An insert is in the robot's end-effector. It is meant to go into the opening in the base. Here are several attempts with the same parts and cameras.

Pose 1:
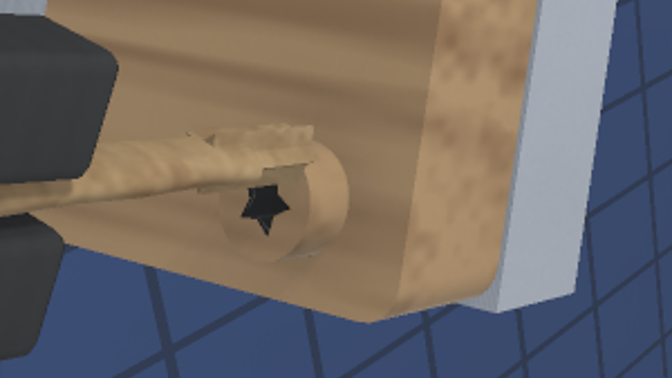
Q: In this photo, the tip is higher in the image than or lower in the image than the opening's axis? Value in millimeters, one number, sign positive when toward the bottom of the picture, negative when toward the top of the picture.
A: -5.1
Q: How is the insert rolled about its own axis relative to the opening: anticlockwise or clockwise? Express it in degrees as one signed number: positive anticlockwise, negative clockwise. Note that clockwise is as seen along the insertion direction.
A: -12
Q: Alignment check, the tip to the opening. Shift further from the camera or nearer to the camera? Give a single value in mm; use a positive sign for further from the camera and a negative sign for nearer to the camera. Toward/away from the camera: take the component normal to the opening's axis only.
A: 5.5
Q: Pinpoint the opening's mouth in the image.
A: (264, 202)
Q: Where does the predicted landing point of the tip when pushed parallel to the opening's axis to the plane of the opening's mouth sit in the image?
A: (302, 149)

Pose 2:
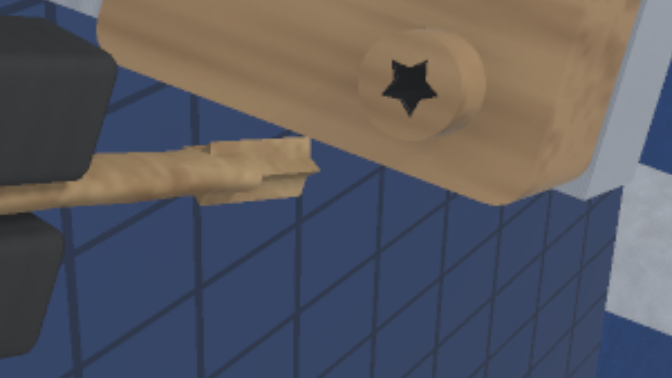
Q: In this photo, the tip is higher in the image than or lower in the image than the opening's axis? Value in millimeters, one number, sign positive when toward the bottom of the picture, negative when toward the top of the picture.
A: 6.0
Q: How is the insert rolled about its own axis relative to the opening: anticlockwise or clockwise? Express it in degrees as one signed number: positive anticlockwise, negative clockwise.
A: 10
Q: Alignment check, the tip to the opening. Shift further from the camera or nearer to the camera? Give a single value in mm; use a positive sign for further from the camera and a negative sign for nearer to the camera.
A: -5.9
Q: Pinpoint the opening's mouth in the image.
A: (409, 85)
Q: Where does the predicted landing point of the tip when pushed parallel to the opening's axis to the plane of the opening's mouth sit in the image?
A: (371, 147)

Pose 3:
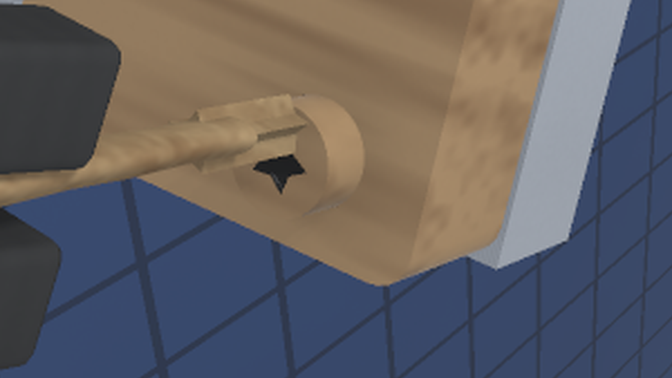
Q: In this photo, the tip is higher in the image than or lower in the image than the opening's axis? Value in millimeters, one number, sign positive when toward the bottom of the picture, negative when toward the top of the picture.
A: -3.7
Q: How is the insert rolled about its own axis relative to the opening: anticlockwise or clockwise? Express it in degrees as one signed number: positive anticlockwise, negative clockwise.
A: 20
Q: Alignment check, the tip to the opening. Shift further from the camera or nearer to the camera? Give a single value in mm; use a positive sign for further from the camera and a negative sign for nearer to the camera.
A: 2.0
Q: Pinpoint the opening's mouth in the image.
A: (279, 160)
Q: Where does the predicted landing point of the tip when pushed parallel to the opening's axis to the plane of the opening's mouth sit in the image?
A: (286, 123)
